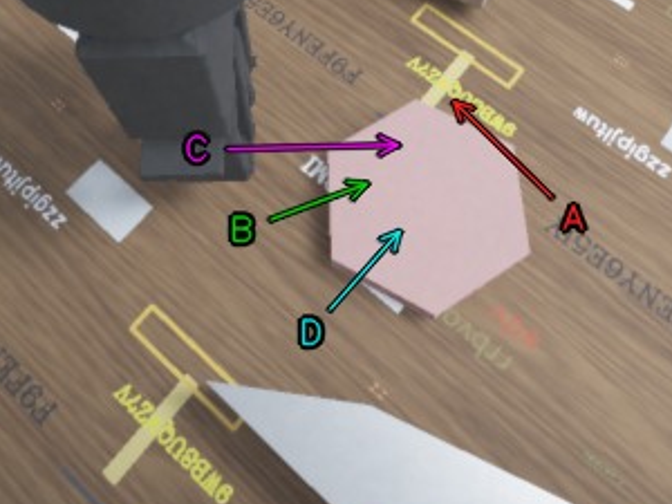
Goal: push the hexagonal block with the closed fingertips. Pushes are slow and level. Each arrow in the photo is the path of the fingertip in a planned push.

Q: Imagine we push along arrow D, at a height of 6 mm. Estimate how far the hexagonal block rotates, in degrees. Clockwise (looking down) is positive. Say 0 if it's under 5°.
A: 0
